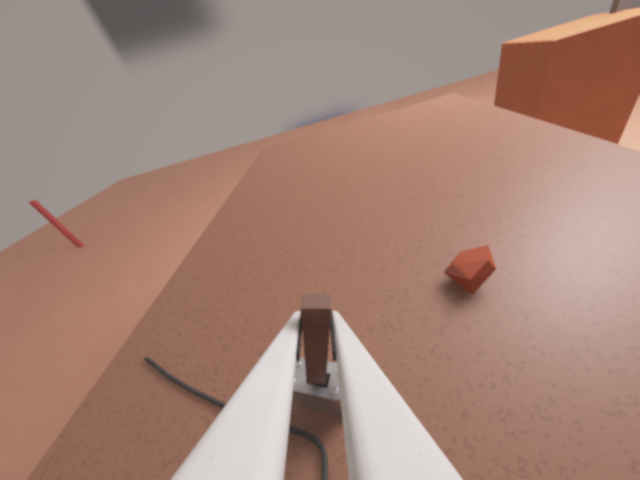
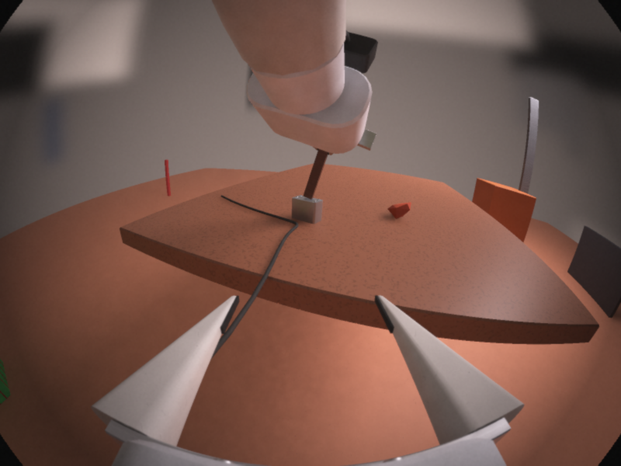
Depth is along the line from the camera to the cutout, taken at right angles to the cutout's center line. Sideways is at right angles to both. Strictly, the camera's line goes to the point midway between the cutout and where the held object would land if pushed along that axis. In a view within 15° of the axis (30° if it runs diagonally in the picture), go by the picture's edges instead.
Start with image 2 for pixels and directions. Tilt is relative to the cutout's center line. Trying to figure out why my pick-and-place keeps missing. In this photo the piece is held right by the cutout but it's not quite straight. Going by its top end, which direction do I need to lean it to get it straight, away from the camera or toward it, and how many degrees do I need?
Away from the camera, 9°
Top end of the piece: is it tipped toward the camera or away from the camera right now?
toward
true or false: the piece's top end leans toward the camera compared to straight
true
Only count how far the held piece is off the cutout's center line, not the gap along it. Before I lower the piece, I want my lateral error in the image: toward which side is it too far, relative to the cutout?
The left.
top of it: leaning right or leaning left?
right
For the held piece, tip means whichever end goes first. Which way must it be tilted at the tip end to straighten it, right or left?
right
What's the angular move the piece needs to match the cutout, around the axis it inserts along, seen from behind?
17 degrees clockwise
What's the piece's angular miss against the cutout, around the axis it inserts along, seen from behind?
17 degrees counterclockwise
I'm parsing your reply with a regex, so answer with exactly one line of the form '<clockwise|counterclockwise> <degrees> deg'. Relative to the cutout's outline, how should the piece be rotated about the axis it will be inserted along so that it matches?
clockwise 17 deg
